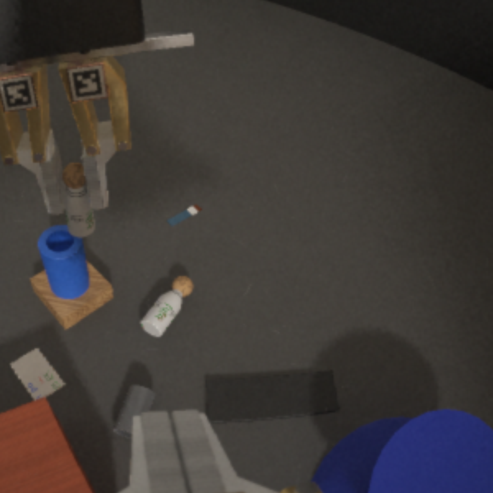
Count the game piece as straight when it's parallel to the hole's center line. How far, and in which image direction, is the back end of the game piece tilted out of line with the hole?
2° to the right

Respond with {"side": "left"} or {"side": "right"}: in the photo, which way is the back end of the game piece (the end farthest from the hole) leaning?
{"side": "right"}

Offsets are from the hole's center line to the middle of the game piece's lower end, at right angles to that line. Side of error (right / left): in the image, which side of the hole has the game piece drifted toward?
Right

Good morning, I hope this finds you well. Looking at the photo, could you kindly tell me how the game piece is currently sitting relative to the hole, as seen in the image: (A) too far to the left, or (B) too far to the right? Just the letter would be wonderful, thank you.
B

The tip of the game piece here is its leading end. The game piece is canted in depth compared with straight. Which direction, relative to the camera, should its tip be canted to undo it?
Away from the camera
